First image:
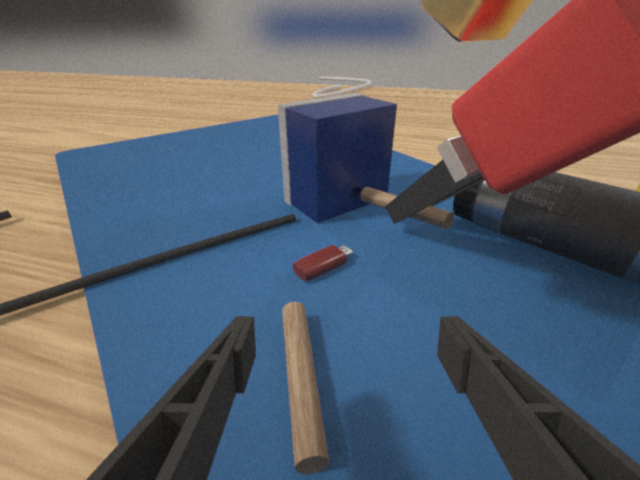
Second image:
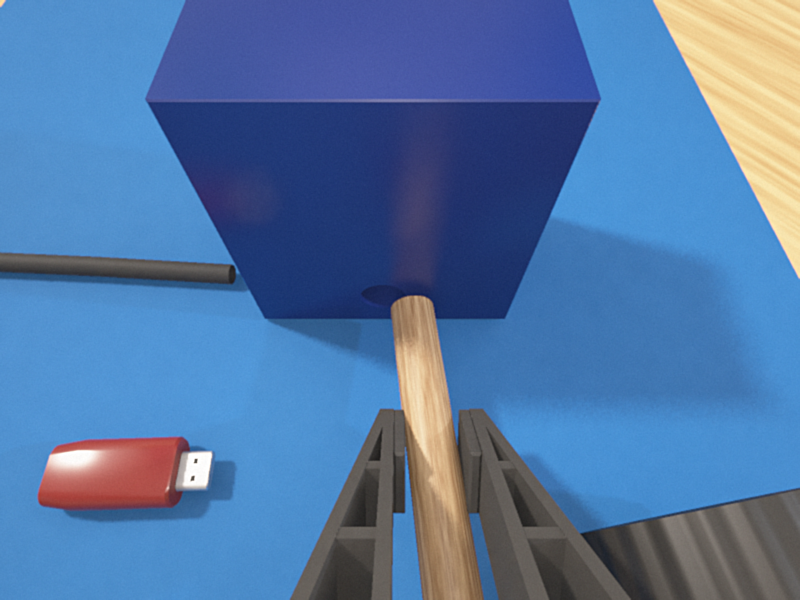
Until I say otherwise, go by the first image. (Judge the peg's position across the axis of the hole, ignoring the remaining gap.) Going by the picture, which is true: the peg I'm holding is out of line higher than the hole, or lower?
higher
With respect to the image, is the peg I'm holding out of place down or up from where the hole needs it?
up
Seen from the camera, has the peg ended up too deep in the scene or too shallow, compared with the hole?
Too deep
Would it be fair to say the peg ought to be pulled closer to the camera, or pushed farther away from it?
pulled
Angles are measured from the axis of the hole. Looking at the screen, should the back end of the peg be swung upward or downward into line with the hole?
downward
